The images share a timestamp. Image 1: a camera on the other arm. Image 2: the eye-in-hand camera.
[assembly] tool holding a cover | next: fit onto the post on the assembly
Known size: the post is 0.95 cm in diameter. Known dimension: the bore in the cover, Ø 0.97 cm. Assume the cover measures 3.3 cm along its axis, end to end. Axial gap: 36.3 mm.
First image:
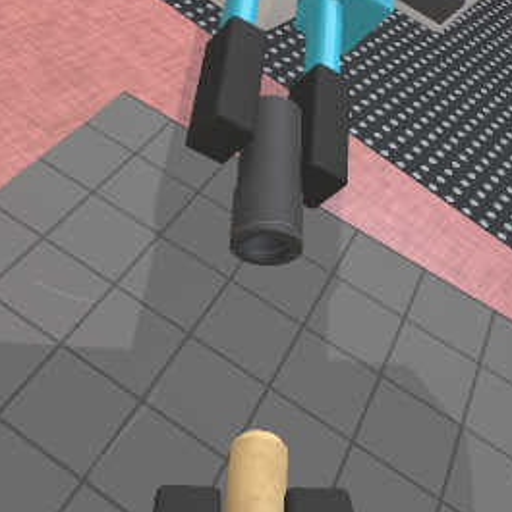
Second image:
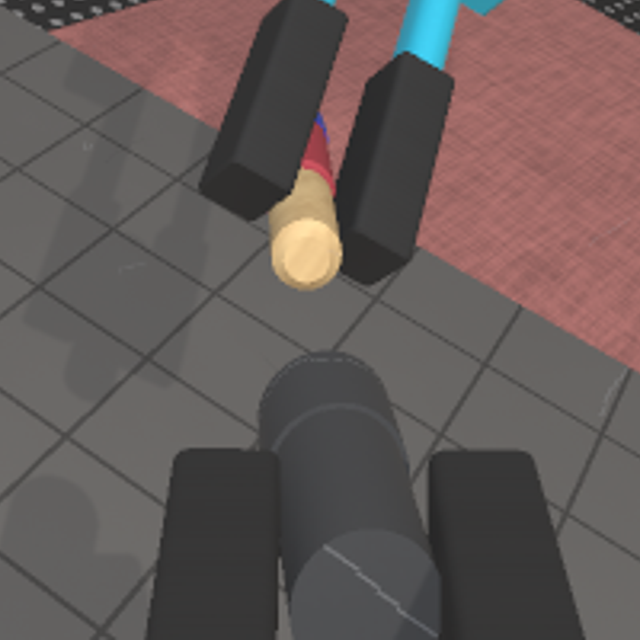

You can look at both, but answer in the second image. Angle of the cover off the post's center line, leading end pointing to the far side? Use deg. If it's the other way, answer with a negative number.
1
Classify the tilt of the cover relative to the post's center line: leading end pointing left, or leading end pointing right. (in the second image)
left
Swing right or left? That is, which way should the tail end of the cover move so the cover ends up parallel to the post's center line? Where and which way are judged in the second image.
left
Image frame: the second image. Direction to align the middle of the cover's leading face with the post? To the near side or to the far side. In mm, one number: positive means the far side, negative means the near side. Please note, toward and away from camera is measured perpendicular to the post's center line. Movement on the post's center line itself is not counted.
-2.4
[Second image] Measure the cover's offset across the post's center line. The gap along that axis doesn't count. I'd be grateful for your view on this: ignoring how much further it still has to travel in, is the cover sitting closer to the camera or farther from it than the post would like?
farther
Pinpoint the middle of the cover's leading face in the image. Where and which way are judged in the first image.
(265, 249)
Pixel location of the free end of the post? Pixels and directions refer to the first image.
(260, 437)
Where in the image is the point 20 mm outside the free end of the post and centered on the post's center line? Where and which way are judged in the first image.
(268, 323)
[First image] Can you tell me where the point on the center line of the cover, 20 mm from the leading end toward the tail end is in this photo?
(269, 163)
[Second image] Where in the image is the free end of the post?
(307, 259)
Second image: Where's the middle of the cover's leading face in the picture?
(324, 417)
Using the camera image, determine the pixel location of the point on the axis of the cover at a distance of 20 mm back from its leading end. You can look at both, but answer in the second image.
(347, 520)
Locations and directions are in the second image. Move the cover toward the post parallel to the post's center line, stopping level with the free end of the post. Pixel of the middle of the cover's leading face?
(308, 277)
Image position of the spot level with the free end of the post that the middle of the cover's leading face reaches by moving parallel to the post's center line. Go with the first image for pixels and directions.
(251, 441)
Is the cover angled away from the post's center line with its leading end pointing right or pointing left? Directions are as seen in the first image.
right
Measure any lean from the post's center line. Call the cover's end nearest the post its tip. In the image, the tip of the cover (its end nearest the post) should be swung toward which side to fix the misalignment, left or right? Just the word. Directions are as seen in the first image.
left
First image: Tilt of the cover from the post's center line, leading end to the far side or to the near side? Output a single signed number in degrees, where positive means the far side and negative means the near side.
3
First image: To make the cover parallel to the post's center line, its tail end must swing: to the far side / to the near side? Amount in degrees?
3° to the far side
